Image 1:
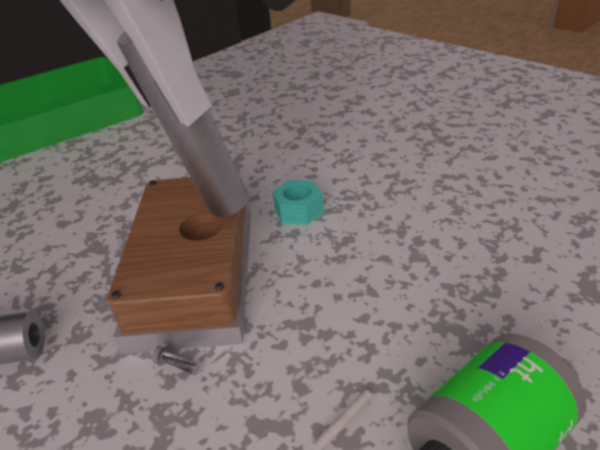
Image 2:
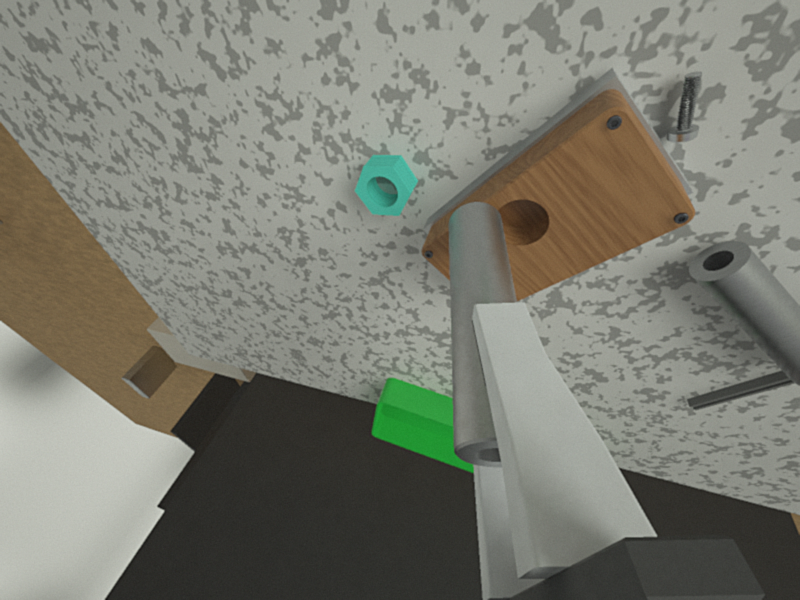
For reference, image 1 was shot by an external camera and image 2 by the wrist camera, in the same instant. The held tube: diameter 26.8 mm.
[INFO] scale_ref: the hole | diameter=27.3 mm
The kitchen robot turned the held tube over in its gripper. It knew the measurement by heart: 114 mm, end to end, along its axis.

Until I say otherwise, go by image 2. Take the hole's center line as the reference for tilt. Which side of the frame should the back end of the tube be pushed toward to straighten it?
Left
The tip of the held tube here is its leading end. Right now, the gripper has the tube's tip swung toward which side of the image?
Left
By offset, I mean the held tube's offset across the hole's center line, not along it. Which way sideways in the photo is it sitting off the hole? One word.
left
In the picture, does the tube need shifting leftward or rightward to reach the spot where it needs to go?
It needs shifting rightward.
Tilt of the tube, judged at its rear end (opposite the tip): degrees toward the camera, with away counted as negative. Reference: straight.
-4°
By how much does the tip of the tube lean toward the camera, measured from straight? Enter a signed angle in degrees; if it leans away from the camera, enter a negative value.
4°
